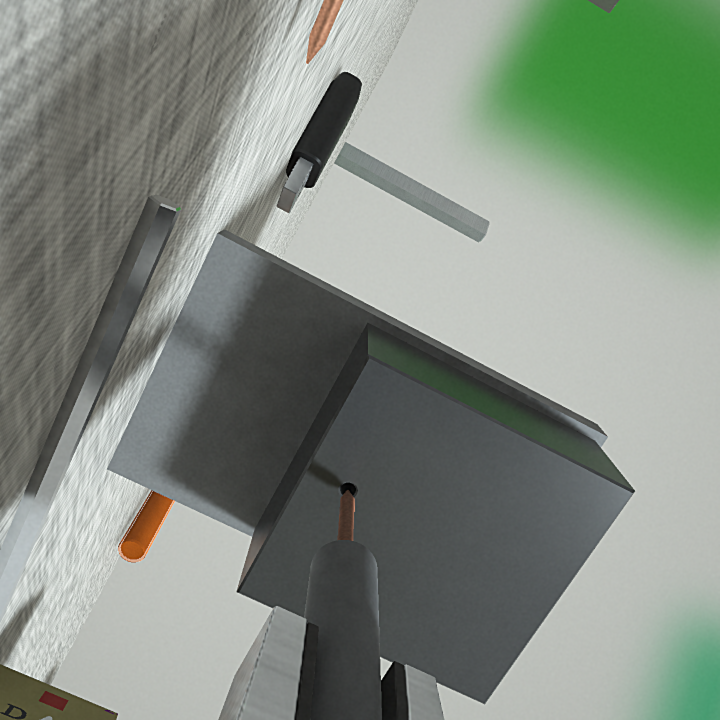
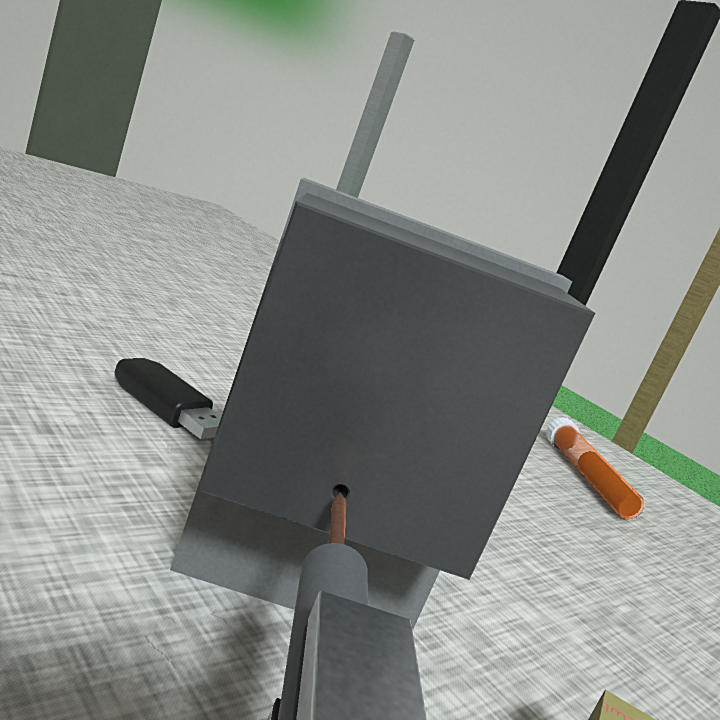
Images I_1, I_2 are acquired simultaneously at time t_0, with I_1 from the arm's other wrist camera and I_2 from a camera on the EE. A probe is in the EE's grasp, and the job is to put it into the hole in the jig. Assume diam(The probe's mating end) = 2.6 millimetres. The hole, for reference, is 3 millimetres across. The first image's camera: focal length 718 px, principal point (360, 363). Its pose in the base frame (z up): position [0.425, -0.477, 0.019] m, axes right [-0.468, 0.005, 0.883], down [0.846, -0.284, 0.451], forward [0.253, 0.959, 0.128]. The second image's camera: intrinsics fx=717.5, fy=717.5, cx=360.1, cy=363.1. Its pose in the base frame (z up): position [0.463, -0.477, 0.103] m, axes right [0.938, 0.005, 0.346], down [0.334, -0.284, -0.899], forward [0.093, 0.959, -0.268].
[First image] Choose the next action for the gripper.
It's lined up and straight, so slide it straight in.
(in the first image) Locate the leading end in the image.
(347, 490)
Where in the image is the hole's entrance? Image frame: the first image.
(348, 490)
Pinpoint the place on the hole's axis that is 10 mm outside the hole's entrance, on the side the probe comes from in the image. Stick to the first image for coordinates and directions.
(346, 516)
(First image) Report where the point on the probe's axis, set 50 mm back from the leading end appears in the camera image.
(338, 682)
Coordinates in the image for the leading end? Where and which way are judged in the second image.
(340, 493)
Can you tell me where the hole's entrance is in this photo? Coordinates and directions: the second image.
(340, 492)
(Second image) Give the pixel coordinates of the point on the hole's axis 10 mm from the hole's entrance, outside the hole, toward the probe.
(338, 519)
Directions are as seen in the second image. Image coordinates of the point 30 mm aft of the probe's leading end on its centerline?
(333, 587)
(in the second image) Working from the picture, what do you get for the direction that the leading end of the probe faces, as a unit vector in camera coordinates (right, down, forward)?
[0.01, -0.28, 0.96]
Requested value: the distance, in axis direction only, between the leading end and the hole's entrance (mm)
0 mm
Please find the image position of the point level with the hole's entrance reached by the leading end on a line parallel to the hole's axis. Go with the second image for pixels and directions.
(340, 492)
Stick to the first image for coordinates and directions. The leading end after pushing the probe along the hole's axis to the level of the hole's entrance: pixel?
(347, 490)
